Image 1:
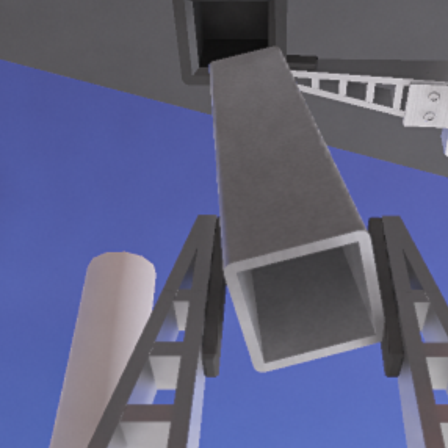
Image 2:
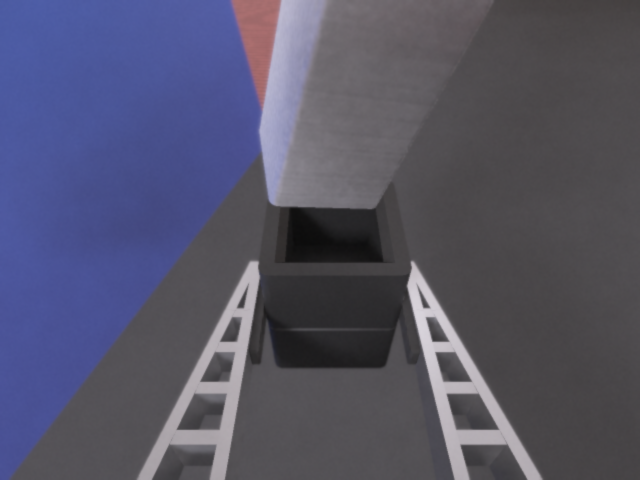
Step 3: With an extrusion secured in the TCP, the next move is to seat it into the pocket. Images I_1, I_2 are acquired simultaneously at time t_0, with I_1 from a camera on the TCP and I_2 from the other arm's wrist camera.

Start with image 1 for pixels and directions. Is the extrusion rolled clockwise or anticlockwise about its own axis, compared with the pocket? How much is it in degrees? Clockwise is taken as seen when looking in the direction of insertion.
Anticlockwise, 11.6°

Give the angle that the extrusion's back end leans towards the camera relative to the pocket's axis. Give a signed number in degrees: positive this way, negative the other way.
15.7

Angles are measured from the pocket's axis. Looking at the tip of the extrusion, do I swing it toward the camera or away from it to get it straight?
Toward

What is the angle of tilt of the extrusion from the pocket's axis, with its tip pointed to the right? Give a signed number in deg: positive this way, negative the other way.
-5.4

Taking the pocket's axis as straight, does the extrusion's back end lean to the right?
Yes

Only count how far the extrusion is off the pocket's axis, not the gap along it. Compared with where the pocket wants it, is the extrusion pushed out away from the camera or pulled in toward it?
Pushed out

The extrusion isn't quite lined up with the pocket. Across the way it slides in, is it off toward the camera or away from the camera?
away

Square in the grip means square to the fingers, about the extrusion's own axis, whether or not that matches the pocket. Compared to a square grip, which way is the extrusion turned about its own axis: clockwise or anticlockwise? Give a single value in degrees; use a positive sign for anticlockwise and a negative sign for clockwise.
12.5

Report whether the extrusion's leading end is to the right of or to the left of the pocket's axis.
Right
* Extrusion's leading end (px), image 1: (252, 88)
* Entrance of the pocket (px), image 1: (231, 39)
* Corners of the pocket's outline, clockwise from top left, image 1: (191, 4), (268, 4), (268, 71), (198, 70)
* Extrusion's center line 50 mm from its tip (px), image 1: (272, 165)
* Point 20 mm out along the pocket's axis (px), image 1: (227, 75)
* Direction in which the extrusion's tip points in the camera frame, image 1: [-0.13, -0.45, 0.89]
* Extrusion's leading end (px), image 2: (316, 166)
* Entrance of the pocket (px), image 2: (333, 221)
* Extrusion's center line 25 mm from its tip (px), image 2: (361, 35)
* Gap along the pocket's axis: 21 mm
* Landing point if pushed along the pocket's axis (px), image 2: (317, 242)
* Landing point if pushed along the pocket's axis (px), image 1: (254, 50)

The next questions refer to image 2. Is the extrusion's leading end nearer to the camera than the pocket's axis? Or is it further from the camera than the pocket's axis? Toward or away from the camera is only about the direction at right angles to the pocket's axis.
Nearer

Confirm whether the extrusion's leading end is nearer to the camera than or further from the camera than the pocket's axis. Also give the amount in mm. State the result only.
Nearer, 7 mm
